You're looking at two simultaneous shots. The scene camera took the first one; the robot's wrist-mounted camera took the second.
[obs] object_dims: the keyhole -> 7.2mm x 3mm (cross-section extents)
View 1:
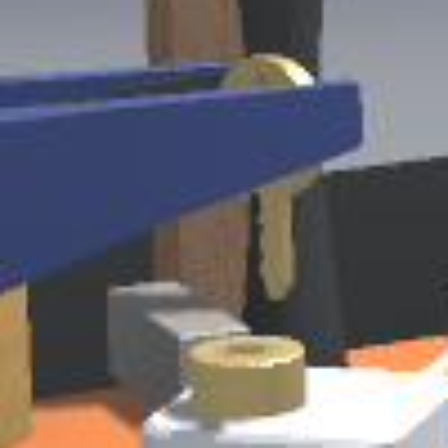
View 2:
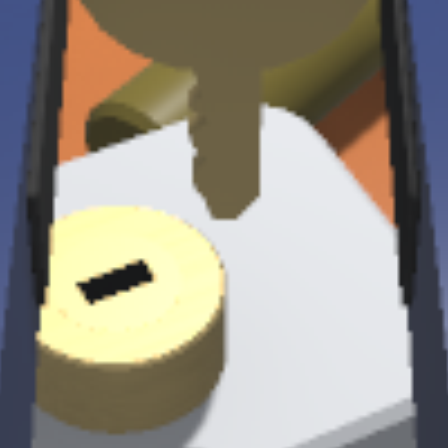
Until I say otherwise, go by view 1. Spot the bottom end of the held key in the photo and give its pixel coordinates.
(277, 297)

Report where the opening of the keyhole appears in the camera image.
(246, 349)

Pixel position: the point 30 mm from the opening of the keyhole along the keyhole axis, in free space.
(241, 186)

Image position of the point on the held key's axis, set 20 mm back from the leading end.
(273, 187)

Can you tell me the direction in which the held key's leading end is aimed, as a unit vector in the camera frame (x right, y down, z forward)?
[0.03, 0.99, 0.12]

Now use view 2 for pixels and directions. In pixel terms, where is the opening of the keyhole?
(116, 282)

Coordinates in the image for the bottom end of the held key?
(224, 211)

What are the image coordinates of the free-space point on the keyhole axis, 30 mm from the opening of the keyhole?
(104, 47)

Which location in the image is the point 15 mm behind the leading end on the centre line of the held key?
(224, 90)

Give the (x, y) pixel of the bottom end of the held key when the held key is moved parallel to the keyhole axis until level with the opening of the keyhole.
(224, 294)

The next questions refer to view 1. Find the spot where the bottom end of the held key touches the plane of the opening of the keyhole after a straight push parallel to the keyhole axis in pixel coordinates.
(279, 360)

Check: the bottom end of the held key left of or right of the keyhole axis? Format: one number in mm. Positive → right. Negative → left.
5.7

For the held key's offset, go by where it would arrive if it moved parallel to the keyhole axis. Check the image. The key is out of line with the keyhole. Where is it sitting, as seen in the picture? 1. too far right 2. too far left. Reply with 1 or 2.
1

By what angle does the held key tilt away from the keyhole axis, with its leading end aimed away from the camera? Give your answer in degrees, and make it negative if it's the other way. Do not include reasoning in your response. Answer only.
0

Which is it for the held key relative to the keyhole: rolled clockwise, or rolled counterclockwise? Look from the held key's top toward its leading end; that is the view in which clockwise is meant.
clockwise

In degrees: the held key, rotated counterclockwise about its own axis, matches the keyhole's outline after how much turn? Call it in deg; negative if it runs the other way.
28

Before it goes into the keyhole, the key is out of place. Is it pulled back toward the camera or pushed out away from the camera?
Pulled back

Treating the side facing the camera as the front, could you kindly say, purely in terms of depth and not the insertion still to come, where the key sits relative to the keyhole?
In front of it
